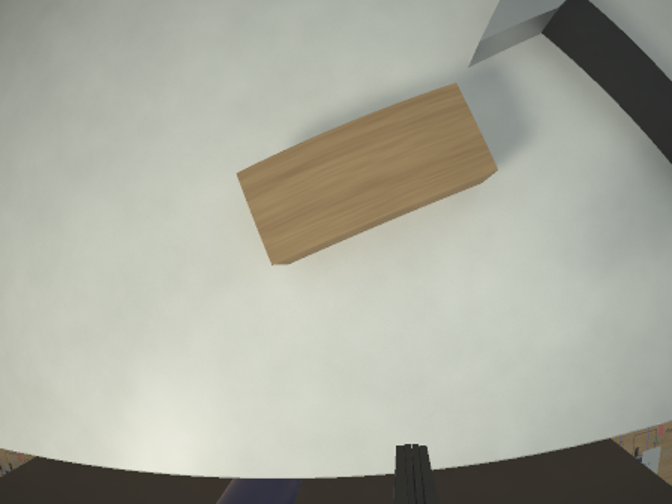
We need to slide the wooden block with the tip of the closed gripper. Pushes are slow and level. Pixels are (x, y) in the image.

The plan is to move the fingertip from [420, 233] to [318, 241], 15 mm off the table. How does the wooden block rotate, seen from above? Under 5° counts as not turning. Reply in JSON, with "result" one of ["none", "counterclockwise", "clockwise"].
{"result": "clockwise"}
